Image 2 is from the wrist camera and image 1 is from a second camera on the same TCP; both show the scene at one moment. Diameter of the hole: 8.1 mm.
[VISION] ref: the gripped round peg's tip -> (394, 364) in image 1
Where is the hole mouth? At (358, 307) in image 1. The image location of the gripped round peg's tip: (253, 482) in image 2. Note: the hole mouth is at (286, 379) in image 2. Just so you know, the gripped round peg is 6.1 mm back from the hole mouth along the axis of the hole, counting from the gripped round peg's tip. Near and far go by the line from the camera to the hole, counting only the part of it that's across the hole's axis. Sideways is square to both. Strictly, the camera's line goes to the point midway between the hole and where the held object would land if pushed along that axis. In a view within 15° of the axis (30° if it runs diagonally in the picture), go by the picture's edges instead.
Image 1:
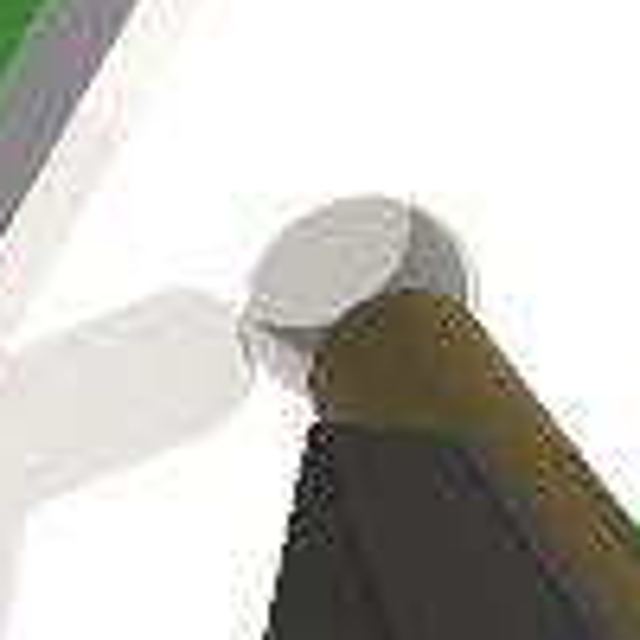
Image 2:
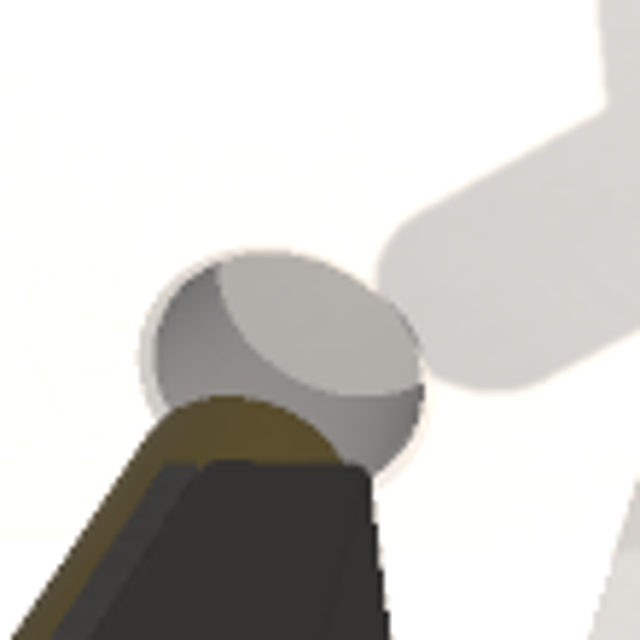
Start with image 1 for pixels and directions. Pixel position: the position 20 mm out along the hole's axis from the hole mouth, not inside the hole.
(539, 570)
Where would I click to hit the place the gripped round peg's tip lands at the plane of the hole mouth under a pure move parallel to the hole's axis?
(345, 294)
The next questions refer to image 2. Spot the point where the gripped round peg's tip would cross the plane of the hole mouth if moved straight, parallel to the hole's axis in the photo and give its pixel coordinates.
(306, 393)
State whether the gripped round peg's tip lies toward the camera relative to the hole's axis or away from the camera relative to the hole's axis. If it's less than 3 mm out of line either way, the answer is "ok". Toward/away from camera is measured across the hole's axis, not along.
ok
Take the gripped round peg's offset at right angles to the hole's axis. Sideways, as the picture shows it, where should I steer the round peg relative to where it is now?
Further left
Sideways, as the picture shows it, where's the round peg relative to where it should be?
Too far right
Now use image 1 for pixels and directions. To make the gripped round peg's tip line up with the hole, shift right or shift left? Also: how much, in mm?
1 mm right
